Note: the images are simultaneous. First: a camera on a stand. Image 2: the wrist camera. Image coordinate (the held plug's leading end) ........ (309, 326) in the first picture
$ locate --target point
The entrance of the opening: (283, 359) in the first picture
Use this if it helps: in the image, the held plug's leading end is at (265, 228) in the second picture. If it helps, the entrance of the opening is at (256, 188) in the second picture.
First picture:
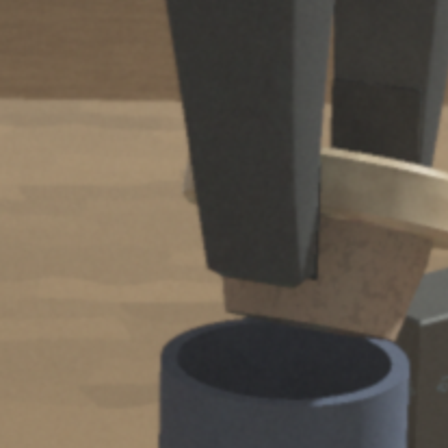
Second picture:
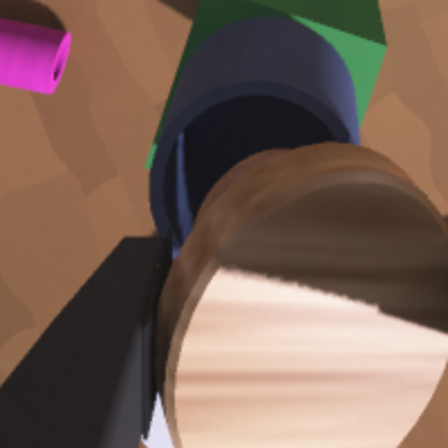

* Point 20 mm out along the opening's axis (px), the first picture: (288, 224)
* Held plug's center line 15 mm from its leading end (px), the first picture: (326, 220)
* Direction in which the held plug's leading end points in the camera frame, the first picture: [-0.18, 0.98, -0.09]
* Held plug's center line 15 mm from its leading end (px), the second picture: (302, 296)
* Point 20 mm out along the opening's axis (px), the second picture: (245, 283)
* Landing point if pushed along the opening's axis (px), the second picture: (267, 207)
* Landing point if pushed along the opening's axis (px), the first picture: (308, 359)
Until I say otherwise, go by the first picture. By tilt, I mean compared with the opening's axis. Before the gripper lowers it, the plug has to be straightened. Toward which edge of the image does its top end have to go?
Left
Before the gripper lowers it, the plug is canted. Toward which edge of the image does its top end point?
Right
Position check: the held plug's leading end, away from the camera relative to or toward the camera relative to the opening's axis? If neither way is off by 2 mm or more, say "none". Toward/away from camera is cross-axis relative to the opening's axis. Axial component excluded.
none
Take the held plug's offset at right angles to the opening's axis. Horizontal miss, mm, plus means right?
3.4 mm
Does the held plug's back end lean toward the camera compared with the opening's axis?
No
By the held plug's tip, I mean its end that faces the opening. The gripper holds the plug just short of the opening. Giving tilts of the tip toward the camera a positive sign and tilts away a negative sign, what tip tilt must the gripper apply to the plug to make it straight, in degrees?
-22°
